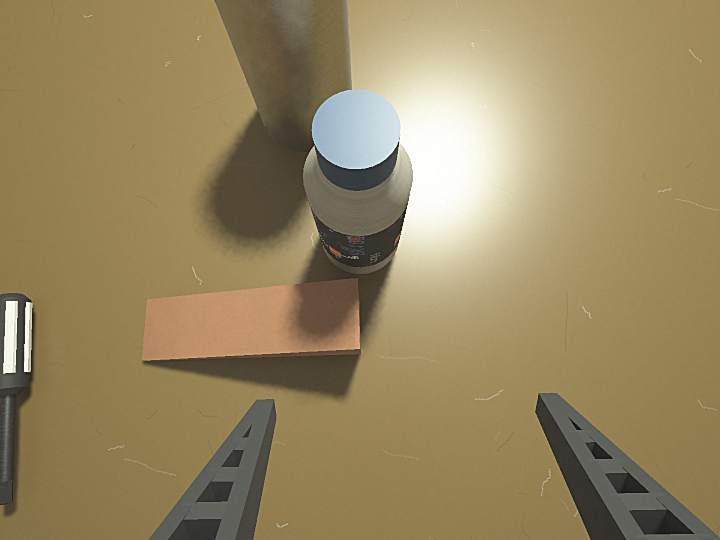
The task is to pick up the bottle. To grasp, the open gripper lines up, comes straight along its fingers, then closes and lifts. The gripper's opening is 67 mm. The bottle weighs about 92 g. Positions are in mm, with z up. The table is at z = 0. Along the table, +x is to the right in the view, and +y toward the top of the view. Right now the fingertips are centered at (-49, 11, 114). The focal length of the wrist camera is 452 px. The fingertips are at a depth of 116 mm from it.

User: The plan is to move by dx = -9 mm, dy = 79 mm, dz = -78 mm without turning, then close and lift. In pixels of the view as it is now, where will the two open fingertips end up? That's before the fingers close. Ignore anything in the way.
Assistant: (297, 221) and (441, 218)

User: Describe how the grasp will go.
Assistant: It's held firmly, and lifts cleanly.

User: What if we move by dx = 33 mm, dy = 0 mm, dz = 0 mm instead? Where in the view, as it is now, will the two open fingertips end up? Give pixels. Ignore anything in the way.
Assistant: (403, 408) and (666, 402)

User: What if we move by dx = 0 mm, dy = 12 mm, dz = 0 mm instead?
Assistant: (277, 360) and (532, 354)

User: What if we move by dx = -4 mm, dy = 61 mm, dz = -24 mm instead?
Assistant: (284, 218) and (481, 213)

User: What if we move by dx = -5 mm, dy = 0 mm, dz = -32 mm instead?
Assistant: (279, 402) and (485, 398)
